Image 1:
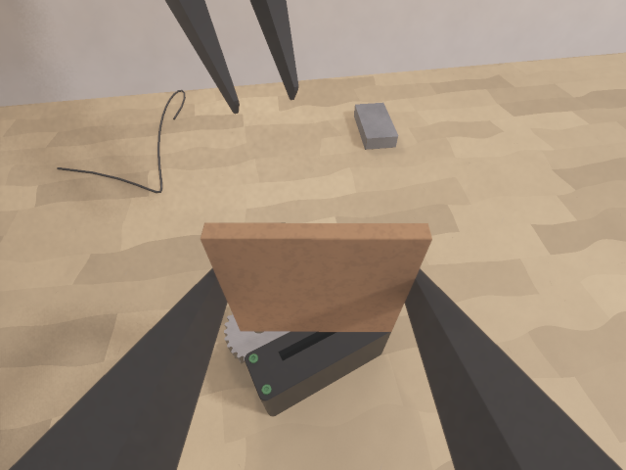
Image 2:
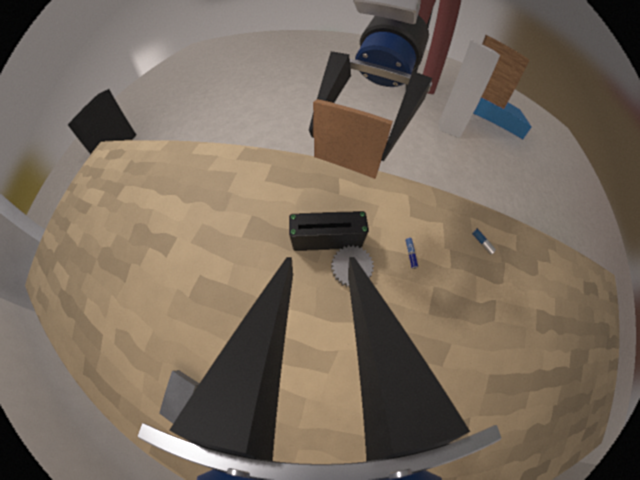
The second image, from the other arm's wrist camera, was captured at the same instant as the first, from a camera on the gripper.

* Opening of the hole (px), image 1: (324, 333)
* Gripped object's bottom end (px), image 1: (315, 325)
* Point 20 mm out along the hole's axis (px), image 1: (325, 320)
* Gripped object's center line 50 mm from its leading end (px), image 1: (315, 258)
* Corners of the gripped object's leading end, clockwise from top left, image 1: (242, 318), (389, 319), (391, 332), (240, 331)
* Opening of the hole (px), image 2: (324, 225)
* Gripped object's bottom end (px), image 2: (345, 165)
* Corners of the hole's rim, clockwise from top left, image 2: (298, 224), (351, 222), (351, 227), (298, 229)
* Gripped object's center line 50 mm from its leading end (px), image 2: (350, 123)
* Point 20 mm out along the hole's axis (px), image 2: (325, 217)
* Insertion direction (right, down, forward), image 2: [0.00, 0.43, 0.90]
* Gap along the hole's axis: 78.1 mm
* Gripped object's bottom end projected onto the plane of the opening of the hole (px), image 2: (338, 209)
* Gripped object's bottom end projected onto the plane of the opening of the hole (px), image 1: (315, 378)
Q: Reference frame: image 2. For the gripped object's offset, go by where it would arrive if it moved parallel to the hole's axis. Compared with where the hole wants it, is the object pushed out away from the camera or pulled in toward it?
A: Pushed out
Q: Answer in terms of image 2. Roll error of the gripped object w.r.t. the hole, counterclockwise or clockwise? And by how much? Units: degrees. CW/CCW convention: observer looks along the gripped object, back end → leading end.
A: Clockwise, 28.6°
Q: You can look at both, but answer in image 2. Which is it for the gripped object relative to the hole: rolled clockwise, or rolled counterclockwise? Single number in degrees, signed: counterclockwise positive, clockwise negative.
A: -28.6
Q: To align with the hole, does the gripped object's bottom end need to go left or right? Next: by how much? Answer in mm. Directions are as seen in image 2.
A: Left, 14.9 mm
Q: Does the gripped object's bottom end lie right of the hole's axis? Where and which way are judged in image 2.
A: Yes
